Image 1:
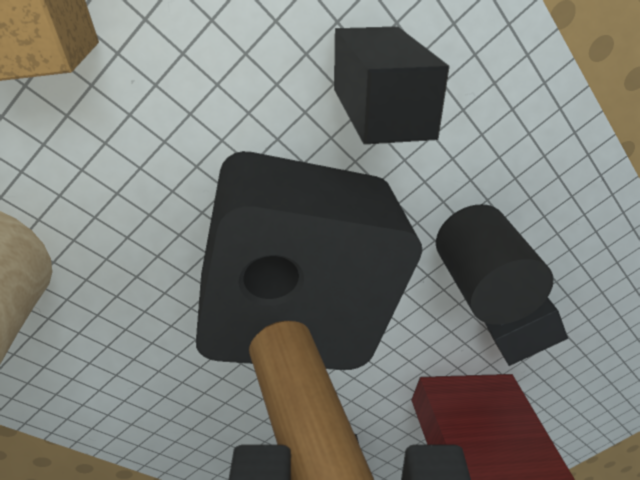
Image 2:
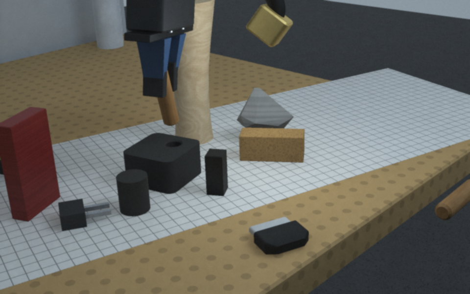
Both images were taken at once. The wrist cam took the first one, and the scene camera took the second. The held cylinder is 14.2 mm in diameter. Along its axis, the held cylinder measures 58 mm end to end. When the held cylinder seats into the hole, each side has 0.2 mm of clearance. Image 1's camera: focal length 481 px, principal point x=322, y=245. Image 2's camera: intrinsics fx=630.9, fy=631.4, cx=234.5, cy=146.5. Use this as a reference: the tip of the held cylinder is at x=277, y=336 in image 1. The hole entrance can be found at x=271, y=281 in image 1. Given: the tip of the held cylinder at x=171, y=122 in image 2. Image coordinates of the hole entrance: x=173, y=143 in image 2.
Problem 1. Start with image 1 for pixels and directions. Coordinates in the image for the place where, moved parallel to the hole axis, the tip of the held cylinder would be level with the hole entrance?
x=271, y=281
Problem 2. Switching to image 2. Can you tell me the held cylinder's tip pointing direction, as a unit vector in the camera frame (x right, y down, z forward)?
[0.15, 0.82, 0.55]
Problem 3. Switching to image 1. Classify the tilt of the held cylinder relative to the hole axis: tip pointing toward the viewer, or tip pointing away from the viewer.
Toward
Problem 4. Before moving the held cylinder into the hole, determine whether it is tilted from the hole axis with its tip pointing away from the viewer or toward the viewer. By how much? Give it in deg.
Toward, 4.9°
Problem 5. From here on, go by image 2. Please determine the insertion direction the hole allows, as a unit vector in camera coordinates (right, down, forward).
[0.03, 0.92, 0.40]
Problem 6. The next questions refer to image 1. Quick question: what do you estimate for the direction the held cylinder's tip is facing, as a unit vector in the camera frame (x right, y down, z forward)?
[-0.34, -0.61, 0.71]
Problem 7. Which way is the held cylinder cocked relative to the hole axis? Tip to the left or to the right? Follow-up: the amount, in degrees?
Left, 11.2°
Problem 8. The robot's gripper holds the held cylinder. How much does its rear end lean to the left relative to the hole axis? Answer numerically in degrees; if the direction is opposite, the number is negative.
-11.2
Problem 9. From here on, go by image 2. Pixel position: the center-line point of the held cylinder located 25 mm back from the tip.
x=165, y=98
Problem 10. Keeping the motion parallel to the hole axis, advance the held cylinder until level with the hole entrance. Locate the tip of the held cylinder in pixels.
x=173, y=143
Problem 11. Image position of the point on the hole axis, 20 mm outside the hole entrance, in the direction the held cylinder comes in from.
x=171, y=122
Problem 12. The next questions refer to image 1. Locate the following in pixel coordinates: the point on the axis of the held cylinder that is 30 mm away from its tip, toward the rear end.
x=323, y=459
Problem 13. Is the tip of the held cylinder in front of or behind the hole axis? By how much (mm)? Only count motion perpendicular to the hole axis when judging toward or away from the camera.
0 mm
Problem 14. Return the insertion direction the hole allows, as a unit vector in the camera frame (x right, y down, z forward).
[-0.15, -0.58, 0.80]
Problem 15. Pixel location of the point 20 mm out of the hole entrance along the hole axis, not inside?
x=277, y=337
